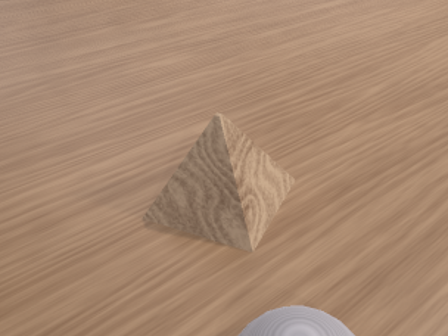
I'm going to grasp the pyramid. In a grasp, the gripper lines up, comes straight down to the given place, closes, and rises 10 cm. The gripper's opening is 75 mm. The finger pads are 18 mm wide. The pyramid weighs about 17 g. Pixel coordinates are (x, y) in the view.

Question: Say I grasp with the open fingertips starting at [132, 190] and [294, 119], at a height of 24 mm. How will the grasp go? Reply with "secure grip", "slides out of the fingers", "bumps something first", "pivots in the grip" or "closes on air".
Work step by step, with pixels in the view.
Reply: Way in: clear.
The fingers overlap it by 15 mm from their tips.
They meet a corner or a slope.
That's too steep for friction to hold.
Answer: slides out of the fingers
